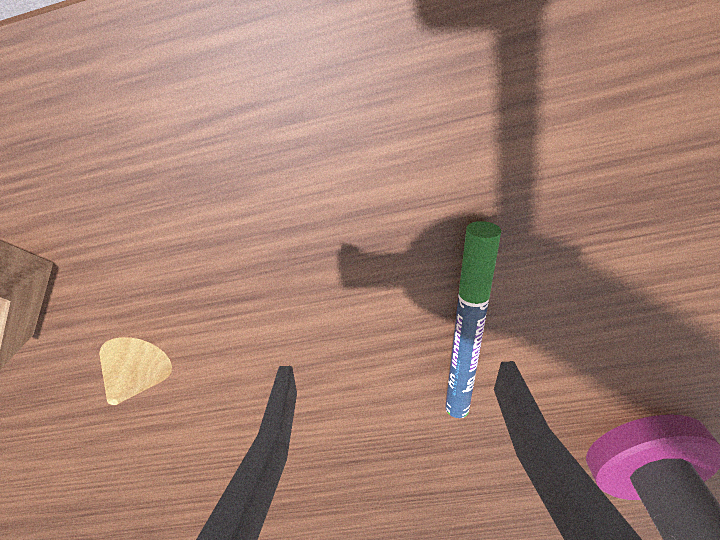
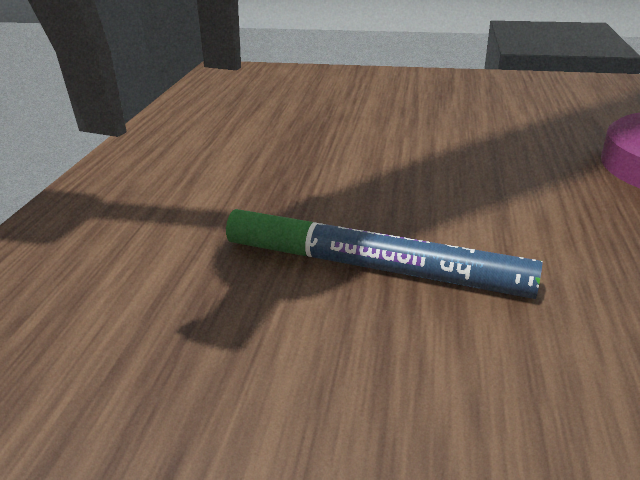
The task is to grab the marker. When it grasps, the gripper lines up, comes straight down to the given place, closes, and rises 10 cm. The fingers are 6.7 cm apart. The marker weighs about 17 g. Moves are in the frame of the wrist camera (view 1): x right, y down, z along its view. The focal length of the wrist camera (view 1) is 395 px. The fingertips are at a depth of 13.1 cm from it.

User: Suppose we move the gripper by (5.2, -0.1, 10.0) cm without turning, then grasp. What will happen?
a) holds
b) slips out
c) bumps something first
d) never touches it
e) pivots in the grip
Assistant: a

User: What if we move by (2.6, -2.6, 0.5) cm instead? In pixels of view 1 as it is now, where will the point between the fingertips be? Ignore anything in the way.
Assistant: (469, 297)

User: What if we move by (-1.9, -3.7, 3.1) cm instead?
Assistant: (341, 268)
